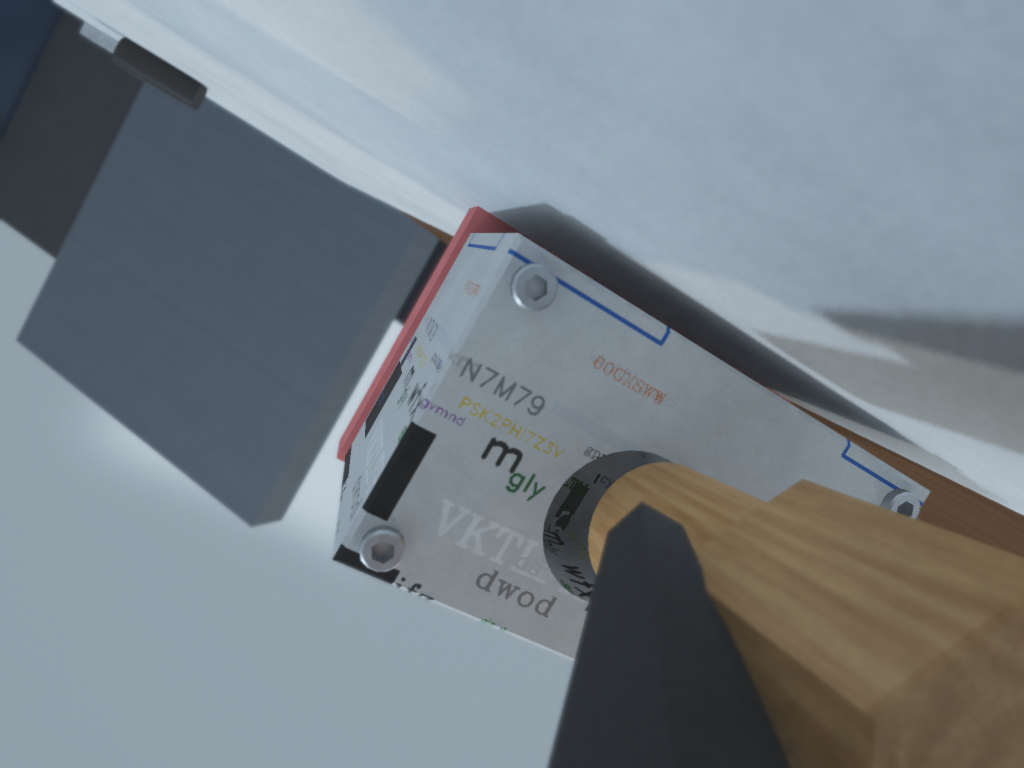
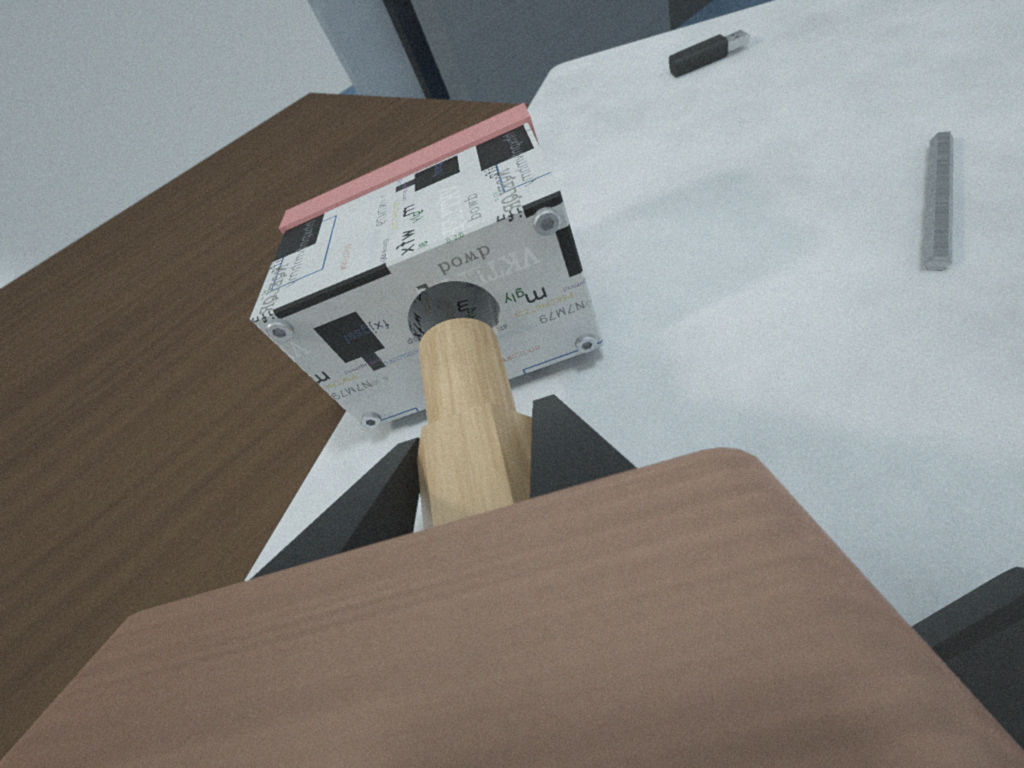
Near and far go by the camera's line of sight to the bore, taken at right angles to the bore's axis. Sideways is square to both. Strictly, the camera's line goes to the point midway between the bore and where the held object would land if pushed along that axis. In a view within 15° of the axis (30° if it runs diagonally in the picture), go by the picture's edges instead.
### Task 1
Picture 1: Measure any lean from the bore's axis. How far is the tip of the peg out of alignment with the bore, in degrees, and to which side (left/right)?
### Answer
6.0 degrees, left
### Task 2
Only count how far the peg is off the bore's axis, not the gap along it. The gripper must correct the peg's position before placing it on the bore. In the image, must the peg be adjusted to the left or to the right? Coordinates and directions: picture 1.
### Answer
To the left
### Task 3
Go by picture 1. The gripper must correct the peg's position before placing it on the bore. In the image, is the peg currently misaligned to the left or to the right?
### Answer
To the right
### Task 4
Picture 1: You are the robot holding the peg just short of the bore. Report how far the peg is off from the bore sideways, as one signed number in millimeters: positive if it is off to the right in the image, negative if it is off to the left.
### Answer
+3.3 mm
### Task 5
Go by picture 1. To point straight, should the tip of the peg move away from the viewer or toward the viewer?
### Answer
toward
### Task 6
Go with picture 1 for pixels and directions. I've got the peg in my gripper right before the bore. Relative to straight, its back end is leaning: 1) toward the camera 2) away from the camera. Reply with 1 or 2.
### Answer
1
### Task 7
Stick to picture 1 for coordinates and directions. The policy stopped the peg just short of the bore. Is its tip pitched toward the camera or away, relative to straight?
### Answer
Its tip is pitched away from the camera.
